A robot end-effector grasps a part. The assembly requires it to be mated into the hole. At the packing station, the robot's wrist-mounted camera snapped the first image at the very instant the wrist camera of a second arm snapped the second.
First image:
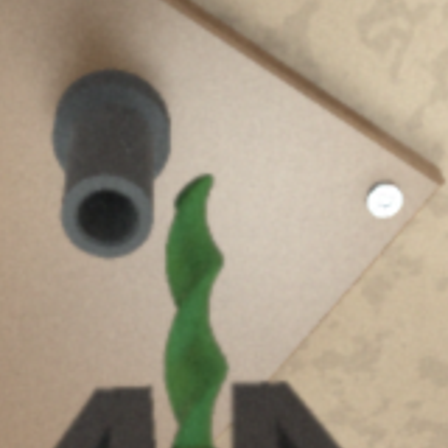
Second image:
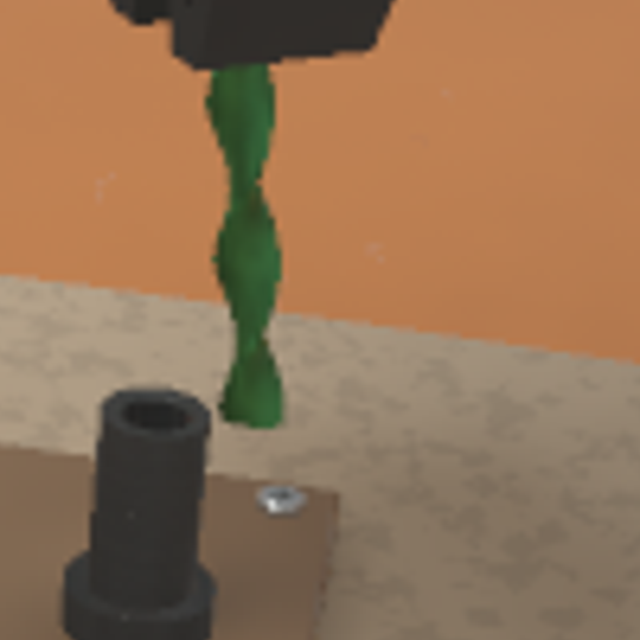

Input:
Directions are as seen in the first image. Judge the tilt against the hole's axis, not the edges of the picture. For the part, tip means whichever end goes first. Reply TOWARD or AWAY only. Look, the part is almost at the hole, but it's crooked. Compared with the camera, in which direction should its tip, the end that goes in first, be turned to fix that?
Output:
AWAY

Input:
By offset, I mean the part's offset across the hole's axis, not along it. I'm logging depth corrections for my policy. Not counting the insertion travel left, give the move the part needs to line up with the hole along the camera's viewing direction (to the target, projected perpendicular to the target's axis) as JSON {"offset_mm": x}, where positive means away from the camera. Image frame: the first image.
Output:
{"offset_mm": 5}

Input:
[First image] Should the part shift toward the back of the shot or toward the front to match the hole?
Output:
Toward the back

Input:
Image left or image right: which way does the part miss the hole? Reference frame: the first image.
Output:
Image right

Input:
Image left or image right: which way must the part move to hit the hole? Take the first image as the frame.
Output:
Image left

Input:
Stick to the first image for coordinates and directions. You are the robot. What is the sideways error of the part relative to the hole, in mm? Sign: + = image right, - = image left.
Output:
+9 mm
